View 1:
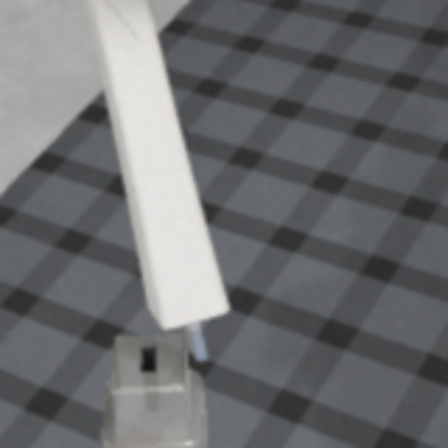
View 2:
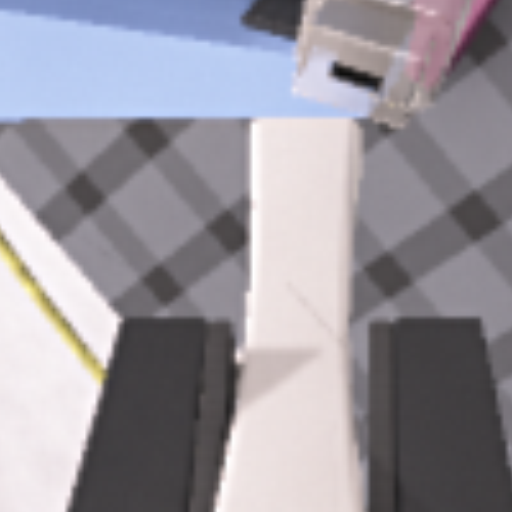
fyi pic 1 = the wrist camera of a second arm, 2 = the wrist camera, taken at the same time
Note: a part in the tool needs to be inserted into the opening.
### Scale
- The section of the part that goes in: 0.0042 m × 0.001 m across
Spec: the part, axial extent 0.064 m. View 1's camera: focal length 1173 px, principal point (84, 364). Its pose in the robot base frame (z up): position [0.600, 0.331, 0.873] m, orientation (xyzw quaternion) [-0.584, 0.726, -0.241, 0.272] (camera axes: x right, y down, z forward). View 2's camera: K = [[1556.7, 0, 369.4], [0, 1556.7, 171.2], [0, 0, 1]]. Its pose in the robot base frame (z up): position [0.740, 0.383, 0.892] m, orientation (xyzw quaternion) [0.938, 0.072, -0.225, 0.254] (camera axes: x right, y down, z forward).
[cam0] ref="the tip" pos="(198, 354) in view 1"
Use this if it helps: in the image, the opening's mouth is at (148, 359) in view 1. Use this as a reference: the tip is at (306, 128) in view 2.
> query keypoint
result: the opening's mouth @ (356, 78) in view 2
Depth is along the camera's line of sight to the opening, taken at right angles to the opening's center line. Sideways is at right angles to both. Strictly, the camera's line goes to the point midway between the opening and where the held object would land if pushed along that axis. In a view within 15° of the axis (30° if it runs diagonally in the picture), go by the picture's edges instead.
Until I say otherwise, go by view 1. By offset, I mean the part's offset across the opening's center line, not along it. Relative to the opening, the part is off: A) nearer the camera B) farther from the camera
A
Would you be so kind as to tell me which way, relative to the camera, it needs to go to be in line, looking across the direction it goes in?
Away from the camera
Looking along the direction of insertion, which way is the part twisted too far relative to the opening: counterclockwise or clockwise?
counterclockwise
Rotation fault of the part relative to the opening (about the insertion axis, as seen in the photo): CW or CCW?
CCW
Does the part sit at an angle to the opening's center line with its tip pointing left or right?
Right
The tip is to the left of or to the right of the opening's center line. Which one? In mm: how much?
Right, 5.1 mm
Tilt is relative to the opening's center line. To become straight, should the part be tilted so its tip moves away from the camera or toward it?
It should be tilted so its tip moves away from the camera.
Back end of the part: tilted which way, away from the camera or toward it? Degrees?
Away from the camera, 13°
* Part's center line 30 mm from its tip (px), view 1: (129, 58)
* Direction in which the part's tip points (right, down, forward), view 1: [0.25, 0.91, 0.33]
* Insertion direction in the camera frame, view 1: [0.11, 0.83, 0.55]
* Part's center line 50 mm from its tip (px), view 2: (293, 473)
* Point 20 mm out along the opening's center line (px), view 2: (296, 198)
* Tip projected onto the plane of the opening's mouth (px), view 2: (312, 116)
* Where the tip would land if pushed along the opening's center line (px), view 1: (200, 372)
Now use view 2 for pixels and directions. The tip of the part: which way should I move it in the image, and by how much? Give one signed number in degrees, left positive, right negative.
-11°
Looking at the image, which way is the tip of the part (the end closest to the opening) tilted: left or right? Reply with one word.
left
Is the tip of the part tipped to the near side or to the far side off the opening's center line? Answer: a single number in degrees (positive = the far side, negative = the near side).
11
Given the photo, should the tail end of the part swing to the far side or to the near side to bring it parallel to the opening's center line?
Far side
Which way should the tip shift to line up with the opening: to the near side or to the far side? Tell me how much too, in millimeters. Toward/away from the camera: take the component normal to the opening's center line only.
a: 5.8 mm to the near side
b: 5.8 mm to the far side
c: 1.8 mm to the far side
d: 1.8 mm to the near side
a
